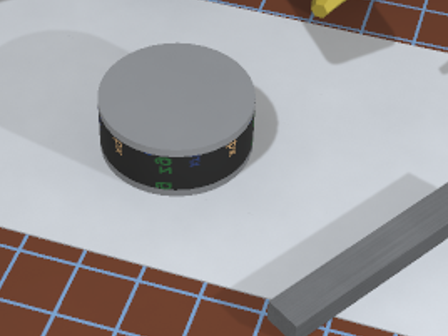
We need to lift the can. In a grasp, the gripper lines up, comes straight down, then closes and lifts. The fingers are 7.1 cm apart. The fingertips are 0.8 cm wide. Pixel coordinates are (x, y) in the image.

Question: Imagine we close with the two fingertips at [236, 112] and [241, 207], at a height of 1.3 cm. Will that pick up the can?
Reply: No.
